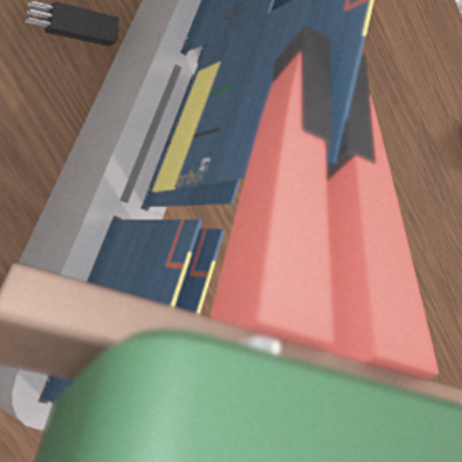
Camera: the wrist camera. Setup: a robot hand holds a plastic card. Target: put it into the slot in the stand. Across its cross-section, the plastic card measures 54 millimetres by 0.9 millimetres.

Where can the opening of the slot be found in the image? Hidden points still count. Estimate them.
[153, 129]
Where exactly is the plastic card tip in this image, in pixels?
[179, 114]
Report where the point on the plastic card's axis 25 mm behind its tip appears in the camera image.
[218, 100]
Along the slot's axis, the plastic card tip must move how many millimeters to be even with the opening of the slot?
29.0 mm
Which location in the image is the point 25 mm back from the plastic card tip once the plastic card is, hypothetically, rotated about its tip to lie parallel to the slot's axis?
[224, 103]
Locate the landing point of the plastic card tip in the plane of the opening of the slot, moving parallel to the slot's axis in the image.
[136, 124]
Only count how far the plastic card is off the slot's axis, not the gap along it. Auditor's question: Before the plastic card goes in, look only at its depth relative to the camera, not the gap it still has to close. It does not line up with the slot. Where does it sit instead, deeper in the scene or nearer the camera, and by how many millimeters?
Nearer the camera, 6.0 mm
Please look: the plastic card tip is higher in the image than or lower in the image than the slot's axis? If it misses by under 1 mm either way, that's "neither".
Higher
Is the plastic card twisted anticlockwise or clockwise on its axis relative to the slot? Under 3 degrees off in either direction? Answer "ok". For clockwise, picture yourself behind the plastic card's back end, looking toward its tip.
ok
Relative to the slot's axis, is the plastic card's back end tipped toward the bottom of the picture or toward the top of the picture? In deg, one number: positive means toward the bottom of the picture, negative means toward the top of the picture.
-3.0
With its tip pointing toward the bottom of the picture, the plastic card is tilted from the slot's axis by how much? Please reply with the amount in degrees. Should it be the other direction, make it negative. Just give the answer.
3.0
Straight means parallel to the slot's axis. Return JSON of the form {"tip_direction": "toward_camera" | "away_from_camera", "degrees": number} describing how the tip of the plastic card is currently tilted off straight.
{"tip_direction": "away_from_camera", "degrees": 4.2}
